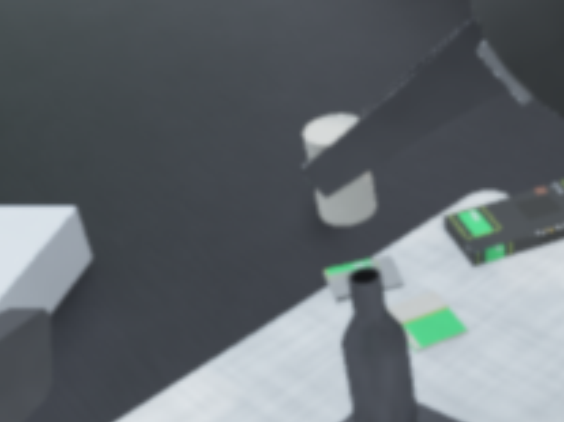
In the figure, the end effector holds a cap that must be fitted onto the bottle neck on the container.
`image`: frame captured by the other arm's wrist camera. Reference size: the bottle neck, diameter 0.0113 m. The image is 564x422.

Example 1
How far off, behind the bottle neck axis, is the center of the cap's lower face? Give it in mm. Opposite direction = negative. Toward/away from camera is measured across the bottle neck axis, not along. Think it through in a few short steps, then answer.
Leading end at (348, 209), bottle neck at (364, 275)
Gap along the axis ≈ 23.5 mm
Pushed straight on, it lands at (357, 270)
Its miss has a component of 6.5 px away from the viewer
Scale that way ≈ 1.79 px/mm
Offset = 6.5 / 1.79 = 3.6 mm
=> 3.6
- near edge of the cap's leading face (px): (350, 225)
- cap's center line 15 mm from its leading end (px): (340, 169)
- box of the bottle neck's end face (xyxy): [347, 265, 382, 286]
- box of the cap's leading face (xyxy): [320, 194, 375, 225]
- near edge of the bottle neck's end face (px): (366, 286)
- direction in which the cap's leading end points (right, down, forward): [0.12, 0.84, 0.53]
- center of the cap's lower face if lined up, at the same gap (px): (355, 214)
